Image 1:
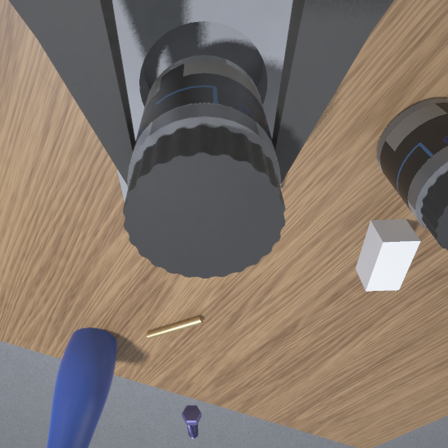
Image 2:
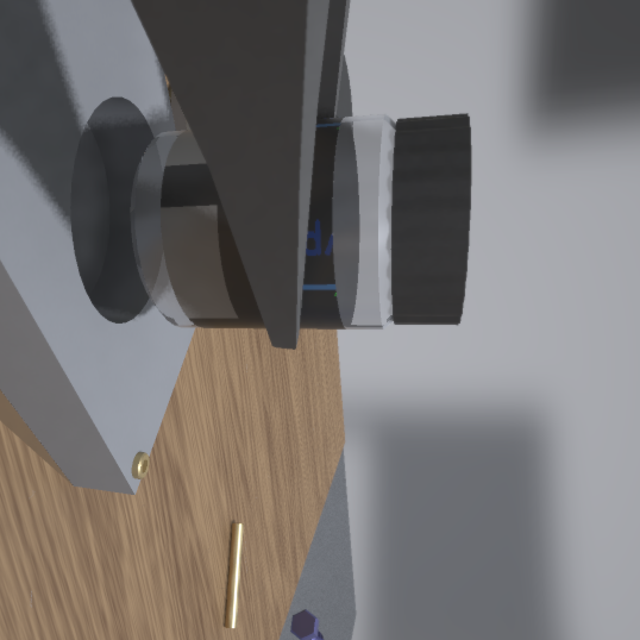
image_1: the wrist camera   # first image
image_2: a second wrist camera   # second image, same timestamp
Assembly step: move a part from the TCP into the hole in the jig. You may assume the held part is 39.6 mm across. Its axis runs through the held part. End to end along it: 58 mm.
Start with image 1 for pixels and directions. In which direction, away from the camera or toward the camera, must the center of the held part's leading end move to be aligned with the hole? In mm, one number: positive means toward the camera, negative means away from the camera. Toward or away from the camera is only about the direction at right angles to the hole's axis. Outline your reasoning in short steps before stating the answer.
Image 1: leading end at (203, 115), hole at (203, 90)
Image 2: leading end at (173, 233), hole at (127, 216)
Let g be the gap along the axis, d the offset away from image 1's camera, and s the offset to the right in image 1
s ≈ 0.1 mm
In image 1 it looks 7.7 mm out along the axis: 0.49 g + 0.87 d = 7.7
In image 2 it looks 9.5 mm out along the axis: 0.91 g + 0.26 d + 0.32 s = 9.5
Solving: g = 9.4 mm, d = 3.6 mm
So: +3.6
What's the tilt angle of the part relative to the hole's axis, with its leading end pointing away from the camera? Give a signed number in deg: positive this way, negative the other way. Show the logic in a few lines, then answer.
If it were straight, the part would be seen about 33° from end-on
It's seen about 24° from end-on
Its rear end leans 33 - 24 = 9° toward the camera, so its leading end points away from the camera
So: +9
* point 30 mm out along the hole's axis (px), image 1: (203, 143)
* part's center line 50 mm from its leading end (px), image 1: (203, 203)
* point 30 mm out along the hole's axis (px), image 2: (268, 228)
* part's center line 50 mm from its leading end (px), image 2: (416, 225)
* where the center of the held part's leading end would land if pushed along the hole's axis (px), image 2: (131, 230)
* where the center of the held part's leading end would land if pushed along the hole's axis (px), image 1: (203, 100)
